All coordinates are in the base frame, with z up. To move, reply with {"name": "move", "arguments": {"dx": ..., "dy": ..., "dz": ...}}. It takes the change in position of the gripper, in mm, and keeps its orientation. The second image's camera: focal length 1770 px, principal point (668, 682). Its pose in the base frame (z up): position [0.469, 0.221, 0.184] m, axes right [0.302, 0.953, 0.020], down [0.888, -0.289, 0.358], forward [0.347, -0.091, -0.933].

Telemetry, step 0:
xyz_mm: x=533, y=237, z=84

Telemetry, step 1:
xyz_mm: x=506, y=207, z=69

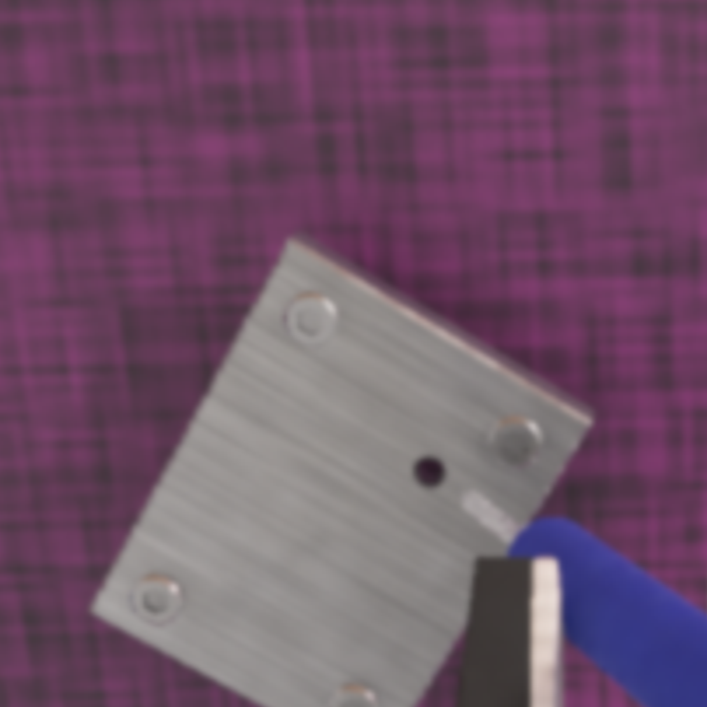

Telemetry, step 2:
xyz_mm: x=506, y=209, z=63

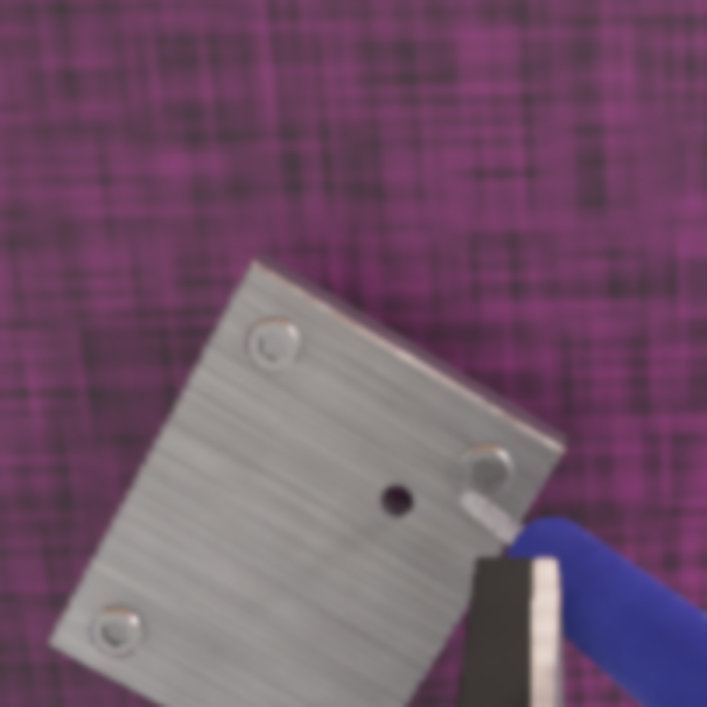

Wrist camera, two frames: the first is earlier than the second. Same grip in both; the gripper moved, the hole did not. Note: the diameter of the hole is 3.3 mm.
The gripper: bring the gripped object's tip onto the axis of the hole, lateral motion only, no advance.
{"name": "move", "arguments": {"dx": 0, "dy": -7, "dz": 0}}
